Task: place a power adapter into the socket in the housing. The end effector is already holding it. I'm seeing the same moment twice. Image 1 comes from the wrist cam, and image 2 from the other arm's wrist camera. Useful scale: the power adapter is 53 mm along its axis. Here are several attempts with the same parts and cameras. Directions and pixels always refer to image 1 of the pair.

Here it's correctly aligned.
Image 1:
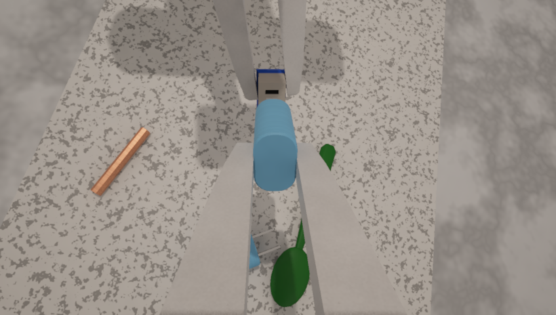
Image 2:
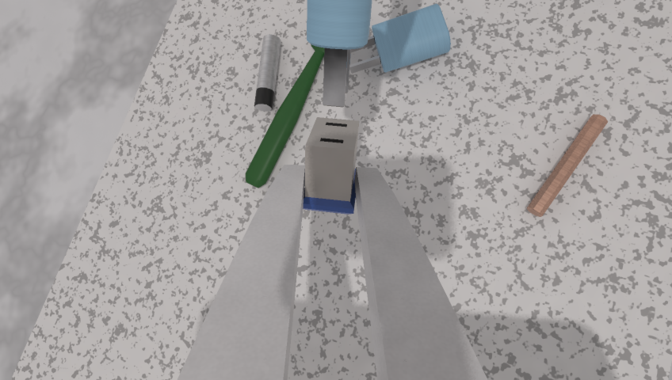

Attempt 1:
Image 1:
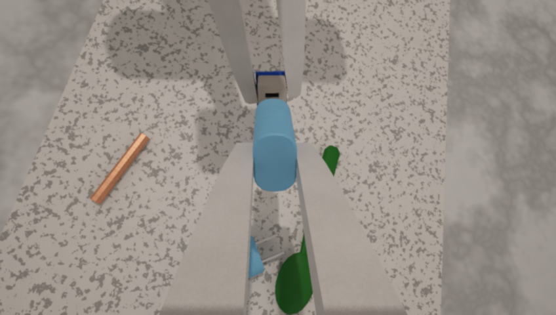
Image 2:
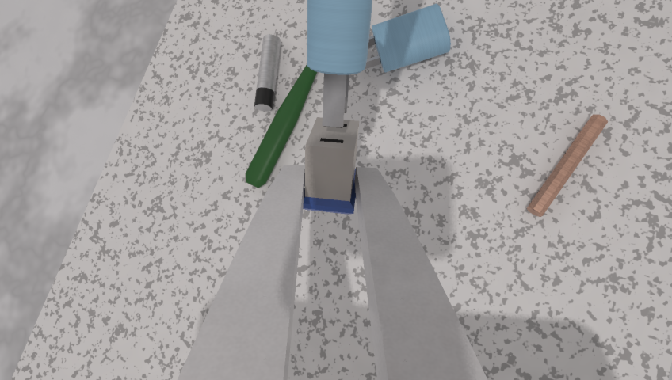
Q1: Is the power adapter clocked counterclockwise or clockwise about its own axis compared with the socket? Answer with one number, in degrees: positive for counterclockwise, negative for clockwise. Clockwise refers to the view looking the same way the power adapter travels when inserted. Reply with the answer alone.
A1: 0
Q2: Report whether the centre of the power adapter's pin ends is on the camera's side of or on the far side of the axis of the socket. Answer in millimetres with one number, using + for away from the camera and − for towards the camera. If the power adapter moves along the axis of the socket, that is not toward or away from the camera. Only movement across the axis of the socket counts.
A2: 0
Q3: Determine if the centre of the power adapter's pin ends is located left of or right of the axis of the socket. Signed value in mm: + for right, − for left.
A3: 0
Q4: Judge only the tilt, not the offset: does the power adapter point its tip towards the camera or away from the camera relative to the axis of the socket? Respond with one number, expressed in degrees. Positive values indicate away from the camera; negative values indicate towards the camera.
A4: 0
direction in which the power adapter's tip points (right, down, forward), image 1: [-0.03, -0.51, 0.86]

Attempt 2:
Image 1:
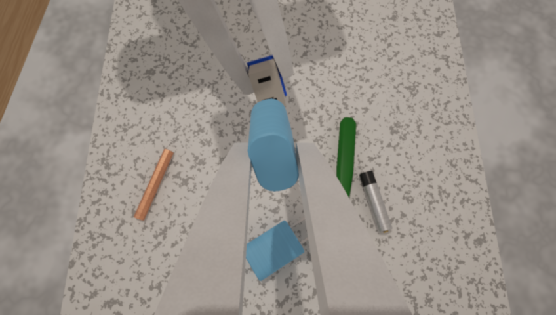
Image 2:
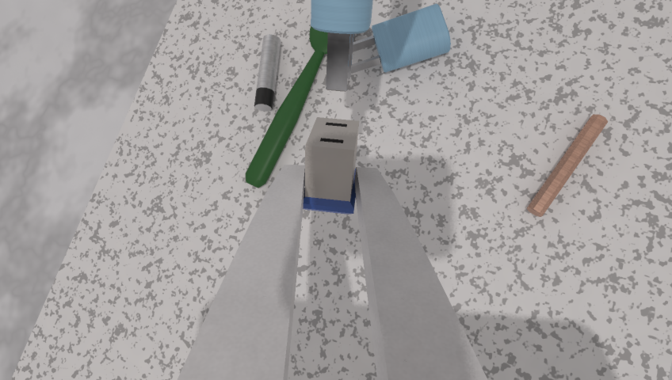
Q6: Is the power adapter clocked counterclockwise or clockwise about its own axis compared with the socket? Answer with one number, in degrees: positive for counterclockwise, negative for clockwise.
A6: -1
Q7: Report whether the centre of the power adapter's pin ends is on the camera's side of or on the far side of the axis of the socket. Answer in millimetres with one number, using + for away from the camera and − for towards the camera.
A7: +6
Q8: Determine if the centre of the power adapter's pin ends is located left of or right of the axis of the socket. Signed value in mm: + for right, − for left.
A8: +2
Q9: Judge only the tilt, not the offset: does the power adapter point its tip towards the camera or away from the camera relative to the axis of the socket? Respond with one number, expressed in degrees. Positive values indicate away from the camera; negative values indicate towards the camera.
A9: 0
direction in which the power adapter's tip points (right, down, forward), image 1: [-0.04, -0.50, 0.86]
